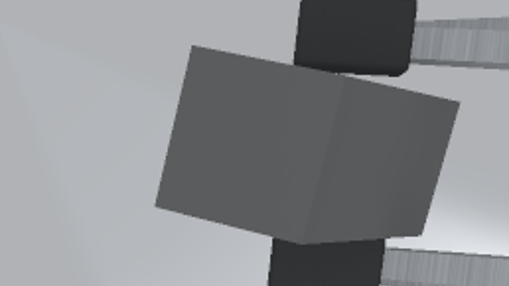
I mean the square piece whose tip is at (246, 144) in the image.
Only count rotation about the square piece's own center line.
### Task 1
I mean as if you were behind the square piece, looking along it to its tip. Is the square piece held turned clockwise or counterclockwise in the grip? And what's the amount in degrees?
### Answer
9 deg counterclockwise

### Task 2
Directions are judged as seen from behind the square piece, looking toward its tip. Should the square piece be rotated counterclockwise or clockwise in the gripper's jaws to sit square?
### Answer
clockwise

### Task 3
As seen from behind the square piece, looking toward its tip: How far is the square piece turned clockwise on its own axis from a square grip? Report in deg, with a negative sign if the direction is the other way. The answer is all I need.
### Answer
-9

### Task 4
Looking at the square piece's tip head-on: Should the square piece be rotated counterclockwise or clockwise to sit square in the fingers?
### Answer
counterclockwise
